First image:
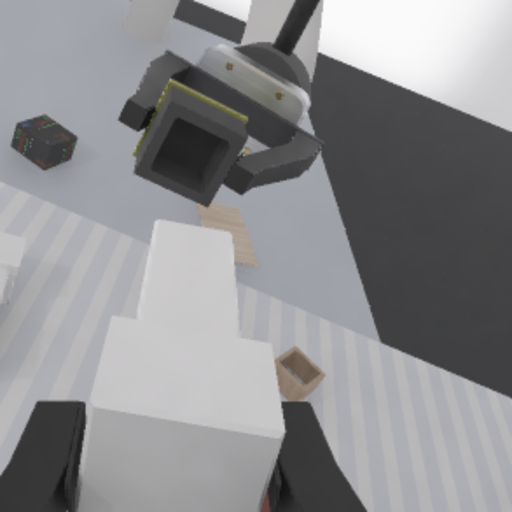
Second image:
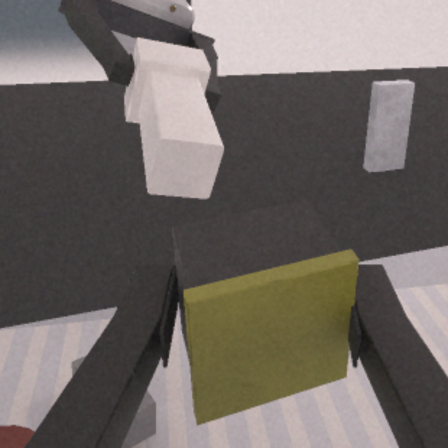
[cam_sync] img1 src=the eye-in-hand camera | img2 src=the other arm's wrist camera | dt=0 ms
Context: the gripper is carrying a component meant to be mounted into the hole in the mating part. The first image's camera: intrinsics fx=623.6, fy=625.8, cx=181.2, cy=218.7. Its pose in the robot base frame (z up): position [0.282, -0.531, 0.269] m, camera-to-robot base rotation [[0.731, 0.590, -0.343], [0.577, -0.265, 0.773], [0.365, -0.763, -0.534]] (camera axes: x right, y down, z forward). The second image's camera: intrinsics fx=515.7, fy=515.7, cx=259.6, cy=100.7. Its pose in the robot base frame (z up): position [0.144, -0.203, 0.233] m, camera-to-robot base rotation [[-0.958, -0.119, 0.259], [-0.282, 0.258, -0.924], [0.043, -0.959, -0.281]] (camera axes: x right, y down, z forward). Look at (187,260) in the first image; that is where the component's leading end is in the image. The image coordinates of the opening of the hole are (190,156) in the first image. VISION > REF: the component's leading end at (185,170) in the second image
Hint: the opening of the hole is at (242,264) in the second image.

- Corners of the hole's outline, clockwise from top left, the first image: (176,116), (232,143), (203,194), (148,169)
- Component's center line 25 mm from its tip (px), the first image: (184,299)
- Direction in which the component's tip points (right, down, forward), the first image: [0.04, -0.40, 0.92]
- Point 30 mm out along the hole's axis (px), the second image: (215,201)
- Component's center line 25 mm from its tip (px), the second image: (178,137)
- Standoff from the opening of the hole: 67 mm
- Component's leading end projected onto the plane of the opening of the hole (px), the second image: (232,295)
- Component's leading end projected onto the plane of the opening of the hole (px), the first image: (185,179)
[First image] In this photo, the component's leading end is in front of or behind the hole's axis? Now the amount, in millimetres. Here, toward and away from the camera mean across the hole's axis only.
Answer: Behind, 10 mm
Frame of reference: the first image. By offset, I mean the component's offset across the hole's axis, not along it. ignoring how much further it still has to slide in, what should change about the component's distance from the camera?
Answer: make it closer
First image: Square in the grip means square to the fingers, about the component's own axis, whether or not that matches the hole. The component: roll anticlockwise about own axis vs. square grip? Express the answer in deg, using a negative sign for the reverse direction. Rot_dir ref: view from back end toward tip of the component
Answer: -10
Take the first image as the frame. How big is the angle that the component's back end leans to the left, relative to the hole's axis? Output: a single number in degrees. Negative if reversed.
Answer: 2
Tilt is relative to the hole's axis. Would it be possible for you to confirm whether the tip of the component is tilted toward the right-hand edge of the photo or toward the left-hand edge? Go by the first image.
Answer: It is tilted toward the right-hand edge.
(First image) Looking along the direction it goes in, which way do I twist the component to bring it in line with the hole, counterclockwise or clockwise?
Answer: Twist it 17° clockwise.
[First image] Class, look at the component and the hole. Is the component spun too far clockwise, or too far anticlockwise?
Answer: anticlockwise
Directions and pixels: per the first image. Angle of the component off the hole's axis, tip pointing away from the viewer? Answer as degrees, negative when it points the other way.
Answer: 3
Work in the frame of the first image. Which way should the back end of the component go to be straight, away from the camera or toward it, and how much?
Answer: Away from the camera, 3 degrees.
